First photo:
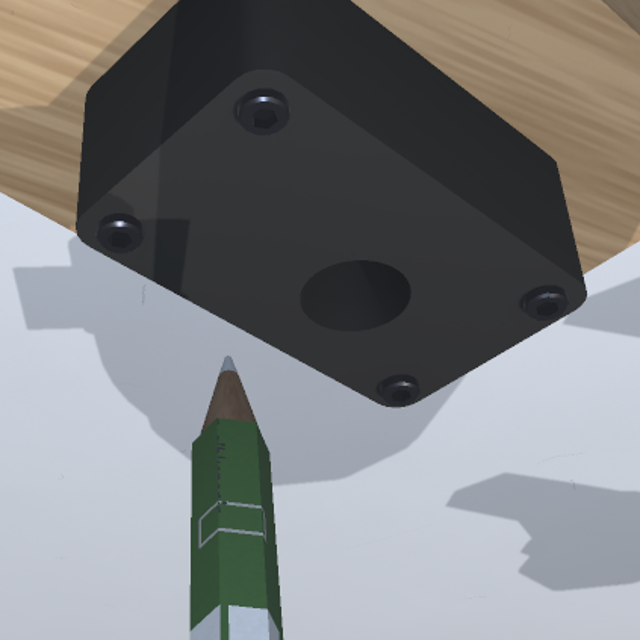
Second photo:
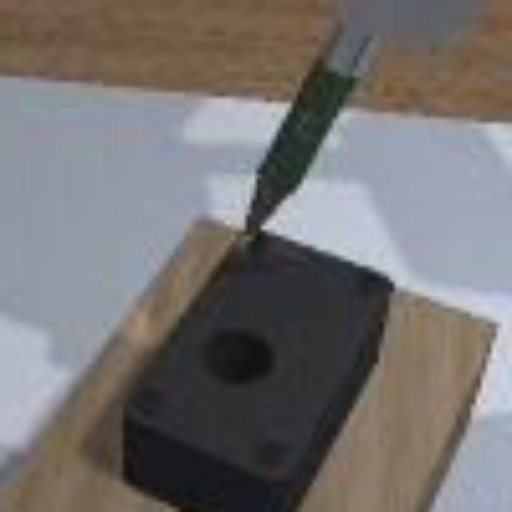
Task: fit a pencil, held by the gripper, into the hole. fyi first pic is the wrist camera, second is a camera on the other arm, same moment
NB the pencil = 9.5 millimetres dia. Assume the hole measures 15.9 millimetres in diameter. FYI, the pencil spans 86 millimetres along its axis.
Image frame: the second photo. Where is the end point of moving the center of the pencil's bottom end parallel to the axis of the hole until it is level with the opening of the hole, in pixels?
[235, 293]
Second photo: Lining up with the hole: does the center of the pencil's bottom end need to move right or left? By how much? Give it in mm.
1.6 mm right
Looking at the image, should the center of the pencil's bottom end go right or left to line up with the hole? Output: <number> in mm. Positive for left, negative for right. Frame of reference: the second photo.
-1.6
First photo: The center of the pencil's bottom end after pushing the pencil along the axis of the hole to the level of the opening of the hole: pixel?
[226, 275]
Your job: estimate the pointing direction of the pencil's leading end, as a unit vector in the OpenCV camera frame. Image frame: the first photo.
[-0.02, -0.55, 0.83]
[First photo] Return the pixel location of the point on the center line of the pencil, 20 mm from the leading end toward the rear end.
[230, 449]
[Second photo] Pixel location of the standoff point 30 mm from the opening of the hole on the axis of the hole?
[246, 260]
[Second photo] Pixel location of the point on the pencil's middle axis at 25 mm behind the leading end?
[286, 163]
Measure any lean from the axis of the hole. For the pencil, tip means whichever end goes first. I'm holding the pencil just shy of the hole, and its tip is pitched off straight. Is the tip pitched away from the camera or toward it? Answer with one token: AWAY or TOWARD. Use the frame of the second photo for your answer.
TOWARD
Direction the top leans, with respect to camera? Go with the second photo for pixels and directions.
Away from the camera.
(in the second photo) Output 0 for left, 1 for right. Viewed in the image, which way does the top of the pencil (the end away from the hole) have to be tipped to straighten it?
0
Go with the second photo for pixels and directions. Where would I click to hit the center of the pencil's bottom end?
[239, 248]
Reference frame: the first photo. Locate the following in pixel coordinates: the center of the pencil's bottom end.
[228, 358]
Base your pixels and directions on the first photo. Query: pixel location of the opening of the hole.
[355, 297]
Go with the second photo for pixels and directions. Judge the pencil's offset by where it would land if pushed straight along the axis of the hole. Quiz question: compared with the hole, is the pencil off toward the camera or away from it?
Away from it
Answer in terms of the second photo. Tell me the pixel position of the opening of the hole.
[237, 356]
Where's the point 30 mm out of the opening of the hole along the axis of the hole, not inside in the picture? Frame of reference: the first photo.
[372, 476]
